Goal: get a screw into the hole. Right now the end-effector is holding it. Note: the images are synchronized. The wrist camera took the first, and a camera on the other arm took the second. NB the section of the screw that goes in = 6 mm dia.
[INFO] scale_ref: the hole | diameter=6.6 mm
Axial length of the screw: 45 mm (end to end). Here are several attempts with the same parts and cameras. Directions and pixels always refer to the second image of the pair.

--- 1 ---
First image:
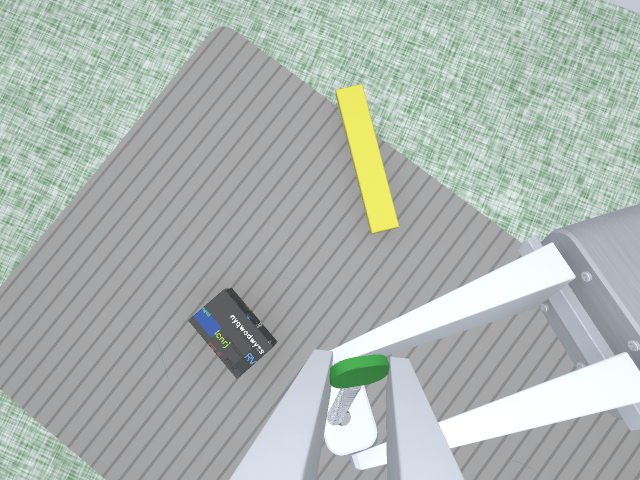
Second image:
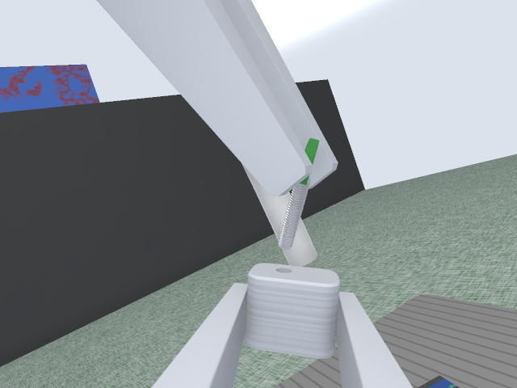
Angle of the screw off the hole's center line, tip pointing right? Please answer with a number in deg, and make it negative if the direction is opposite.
-10
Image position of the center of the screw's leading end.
(284, 245)
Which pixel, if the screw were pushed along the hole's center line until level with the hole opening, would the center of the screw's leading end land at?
(283, 268)

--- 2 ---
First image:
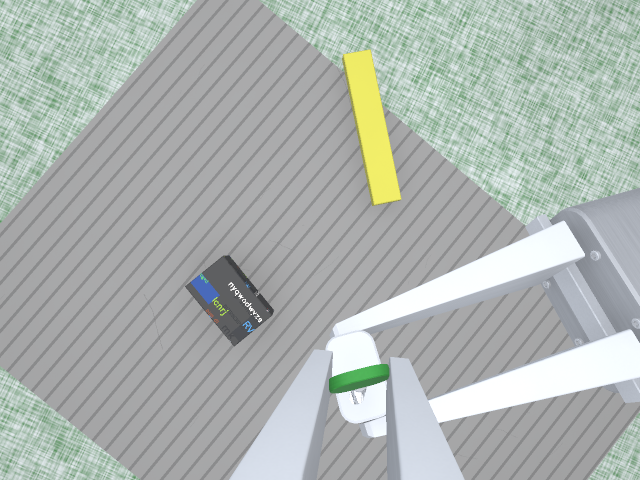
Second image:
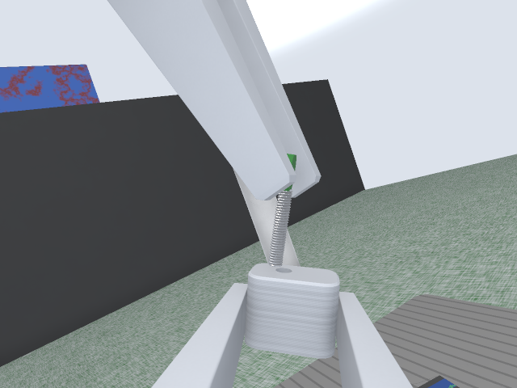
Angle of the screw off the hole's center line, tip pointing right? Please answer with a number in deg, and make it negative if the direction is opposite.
-4
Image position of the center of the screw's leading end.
(275, 264)
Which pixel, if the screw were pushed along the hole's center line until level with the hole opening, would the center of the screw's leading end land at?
(274, 268)

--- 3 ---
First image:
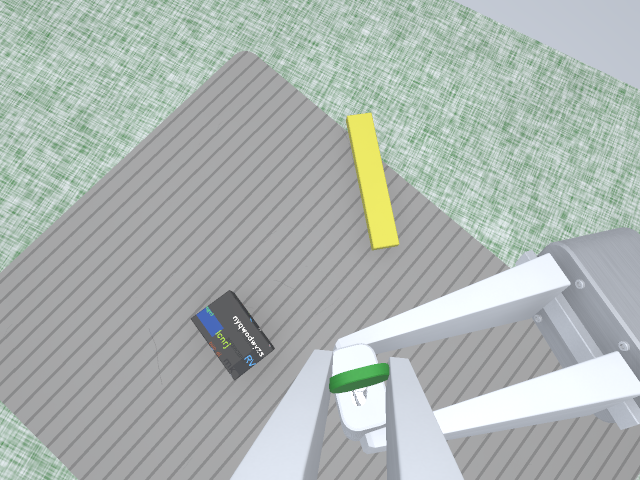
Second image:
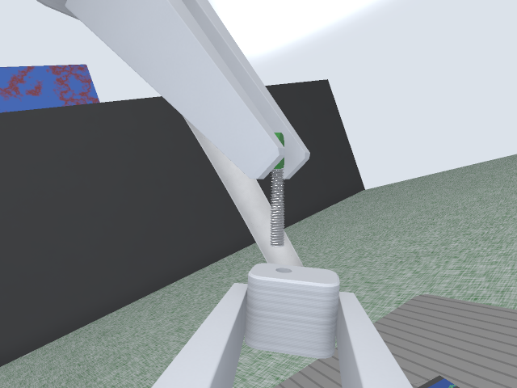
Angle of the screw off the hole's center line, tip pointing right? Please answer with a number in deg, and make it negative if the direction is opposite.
3
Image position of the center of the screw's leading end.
(277, 245)
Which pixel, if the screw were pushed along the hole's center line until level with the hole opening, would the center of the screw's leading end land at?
(275, 268)
